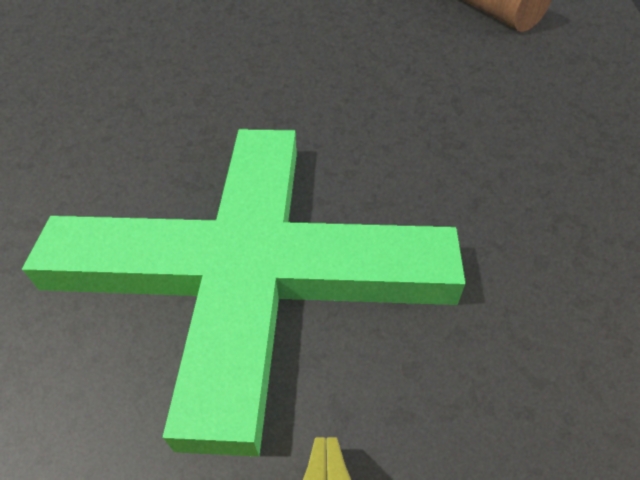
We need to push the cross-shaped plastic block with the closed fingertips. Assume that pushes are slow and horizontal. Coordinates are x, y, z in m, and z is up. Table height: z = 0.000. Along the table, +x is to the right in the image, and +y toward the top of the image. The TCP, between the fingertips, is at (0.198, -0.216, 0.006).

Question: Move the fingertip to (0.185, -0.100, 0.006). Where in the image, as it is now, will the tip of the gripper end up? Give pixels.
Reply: (294, 172)

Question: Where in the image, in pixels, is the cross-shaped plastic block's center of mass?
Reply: (246, 258)

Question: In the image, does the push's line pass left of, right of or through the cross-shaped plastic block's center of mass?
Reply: Right of it

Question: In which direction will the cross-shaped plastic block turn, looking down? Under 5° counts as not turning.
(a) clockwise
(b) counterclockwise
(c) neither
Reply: b

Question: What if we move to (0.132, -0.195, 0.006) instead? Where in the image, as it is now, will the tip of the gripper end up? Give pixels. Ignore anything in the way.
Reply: (110, 387)
